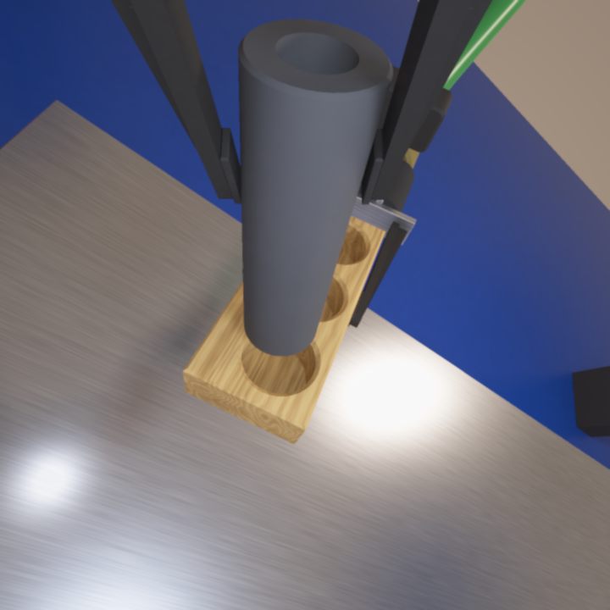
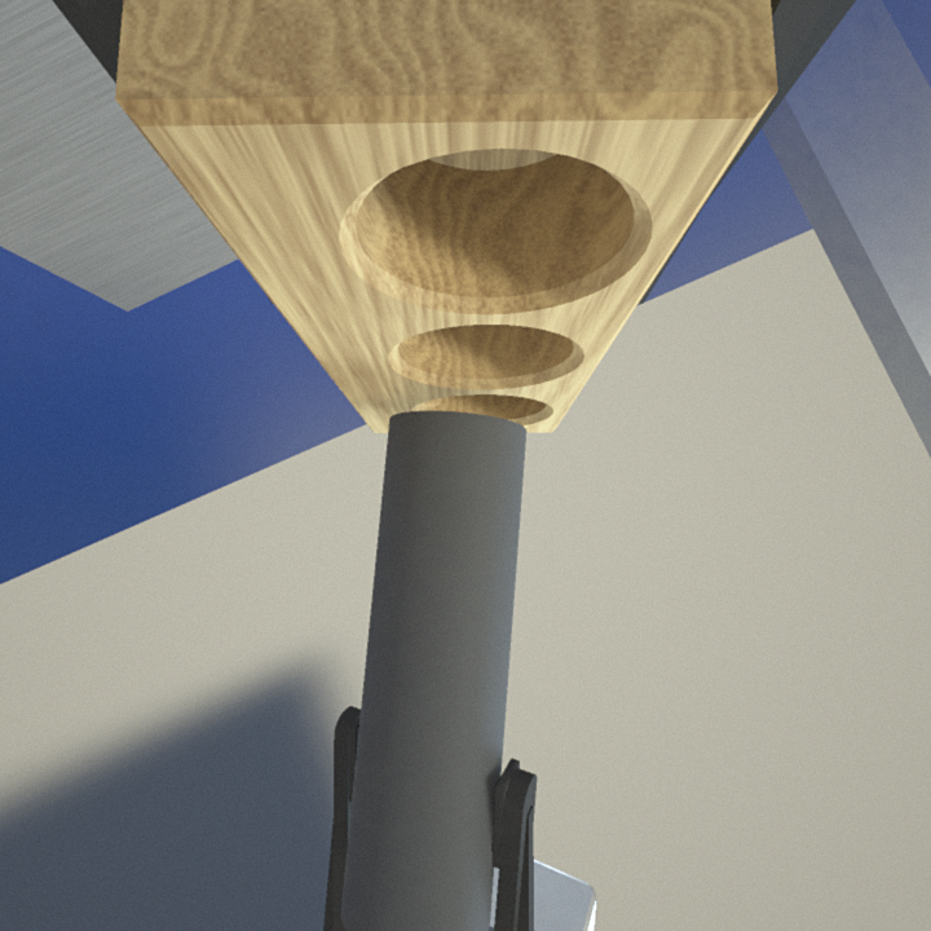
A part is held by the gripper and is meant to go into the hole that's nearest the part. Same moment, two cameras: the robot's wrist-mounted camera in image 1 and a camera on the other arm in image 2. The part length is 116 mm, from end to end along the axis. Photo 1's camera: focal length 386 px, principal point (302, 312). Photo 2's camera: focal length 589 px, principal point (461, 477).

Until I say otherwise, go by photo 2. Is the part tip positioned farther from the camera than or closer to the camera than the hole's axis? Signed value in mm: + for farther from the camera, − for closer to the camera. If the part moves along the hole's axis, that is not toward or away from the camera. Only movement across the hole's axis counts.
-12.6
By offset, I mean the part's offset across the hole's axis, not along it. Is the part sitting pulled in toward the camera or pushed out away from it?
Pulled in toward the camera, 12.6 mm.
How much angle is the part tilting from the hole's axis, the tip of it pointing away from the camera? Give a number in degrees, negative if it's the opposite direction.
-2
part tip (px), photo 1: (280, 323)
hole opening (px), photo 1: (279, 355)
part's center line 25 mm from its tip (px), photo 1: (285, 292)
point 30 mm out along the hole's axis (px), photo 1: (291, 323)
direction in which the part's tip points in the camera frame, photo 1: [-0.12, 0.54, 0.84]
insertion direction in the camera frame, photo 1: [-0.21, 0.53, 0.82]
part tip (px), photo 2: (458, 426)
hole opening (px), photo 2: (481, 414)
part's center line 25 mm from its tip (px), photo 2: (449, 525)
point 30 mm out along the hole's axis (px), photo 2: (482, 523)
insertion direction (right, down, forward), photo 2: [0.00, -0.99, 0.14]
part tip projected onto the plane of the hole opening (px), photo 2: (458, 402)
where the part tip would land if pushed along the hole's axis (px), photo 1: (278, 329)
